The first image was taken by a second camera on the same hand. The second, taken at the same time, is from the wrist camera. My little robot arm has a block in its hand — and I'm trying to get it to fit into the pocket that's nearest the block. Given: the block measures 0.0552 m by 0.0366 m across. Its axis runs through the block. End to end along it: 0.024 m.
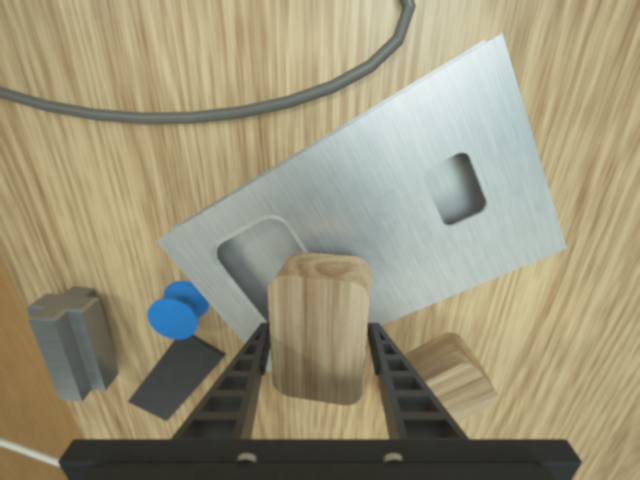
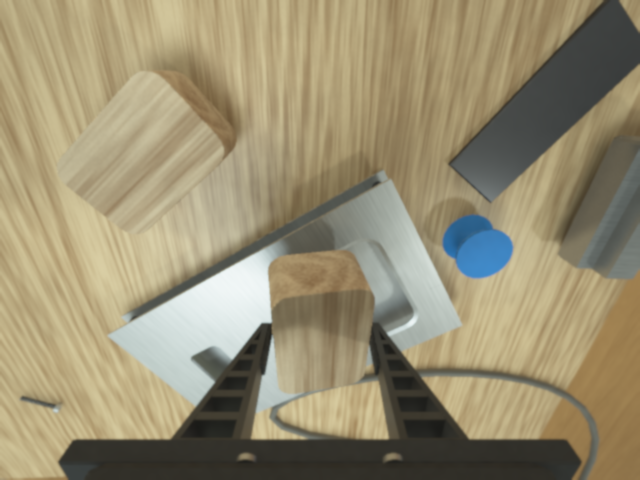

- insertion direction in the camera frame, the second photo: [-0.04, -0.47, 0.88]
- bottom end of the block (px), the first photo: [326, 311]
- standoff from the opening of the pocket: 12.6 mm
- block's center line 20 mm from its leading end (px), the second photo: [321, 339]
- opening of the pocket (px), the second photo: [362, 298]
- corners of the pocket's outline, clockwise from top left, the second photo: [298, 274], [371, 236], [419, 319], [354, 348]
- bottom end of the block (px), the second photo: [313, 303]
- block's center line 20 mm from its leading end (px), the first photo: [318, 339]

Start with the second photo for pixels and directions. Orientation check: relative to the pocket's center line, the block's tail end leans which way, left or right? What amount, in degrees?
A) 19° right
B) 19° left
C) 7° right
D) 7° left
C
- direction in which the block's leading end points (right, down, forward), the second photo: [-0.18, -0.54, 0.82]
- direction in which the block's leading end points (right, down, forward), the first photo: [0.18, -0.33, 0.93]
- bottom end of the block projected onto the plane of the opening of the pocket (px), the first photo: [327, 295]
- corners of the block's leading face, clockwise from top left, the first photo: [285, 250], [372, 257], [364, 367], [288, 356]

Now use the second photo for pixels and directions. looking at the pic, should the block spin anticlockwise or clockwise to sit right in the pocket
anticlockwise

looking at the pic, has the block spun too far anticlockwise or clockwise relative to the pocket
clockwise
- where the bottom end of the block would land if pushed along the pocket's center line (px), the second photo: [312, 286]

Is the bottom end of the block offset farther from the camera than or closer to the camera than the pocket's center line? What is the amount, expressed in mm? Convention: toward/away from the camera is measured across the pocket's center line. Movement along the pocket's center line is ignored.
closer, 11.2 mm
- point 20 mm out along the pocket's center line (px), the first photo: [268, 305]

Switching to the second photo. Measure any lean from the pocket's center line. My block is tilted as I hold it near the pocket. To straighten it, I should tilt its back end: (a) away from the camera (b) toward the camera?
b

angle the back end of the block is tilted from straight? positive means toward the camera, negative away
-6°
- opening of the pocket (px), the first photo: [276, 280]
